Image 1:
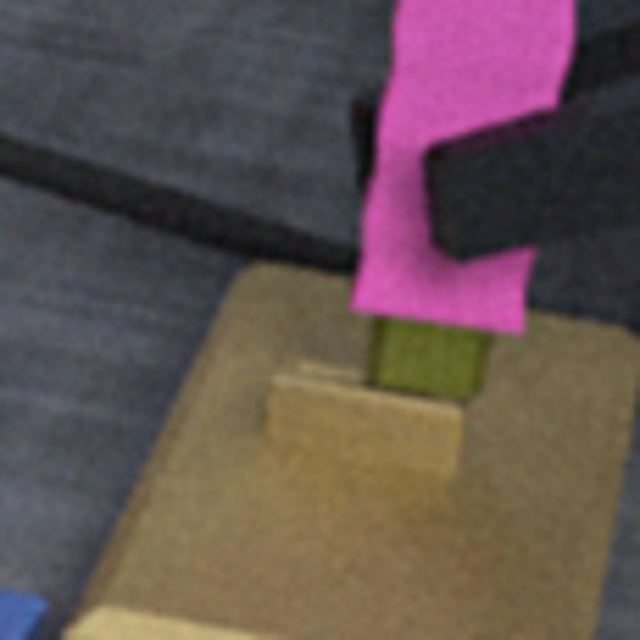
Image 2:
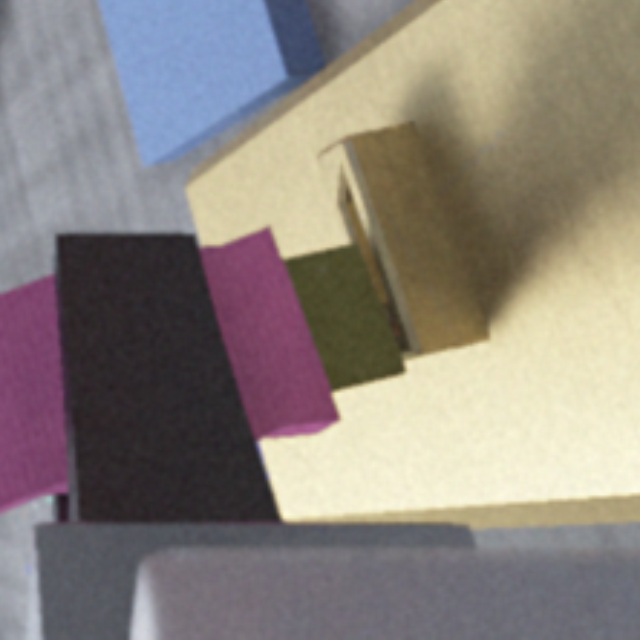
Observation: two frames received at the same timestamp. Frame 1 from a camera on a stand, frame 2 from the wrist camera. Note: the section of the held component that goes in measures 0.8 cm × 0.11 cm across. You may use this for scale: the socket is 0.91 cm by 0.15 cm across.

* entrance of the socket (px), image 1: (371, 382)
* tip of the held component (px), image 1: (422, 389)
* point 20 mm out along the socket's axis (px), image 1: (416, 99)
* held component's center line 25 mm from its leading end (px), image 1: (481, 33)
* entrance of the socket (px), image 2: (362, 250)
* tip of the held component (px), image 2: (379, 309)
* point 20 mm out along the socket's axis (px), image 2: (44, 322)
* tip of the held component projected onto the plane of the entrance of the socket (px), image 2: (381, 308)
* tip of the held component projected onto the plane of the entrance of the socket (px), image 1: (422, 391)
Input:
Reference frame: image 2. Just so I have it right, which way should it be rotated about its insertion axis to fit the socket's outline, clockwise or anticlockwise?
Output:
Clockwise
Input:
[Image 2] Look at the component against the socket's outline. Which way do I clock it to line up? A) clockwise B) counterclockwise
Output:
A
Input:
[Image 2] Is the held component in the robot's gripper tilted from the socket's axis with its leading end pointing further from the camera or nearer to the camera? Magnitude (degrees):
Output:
0.0 degrees
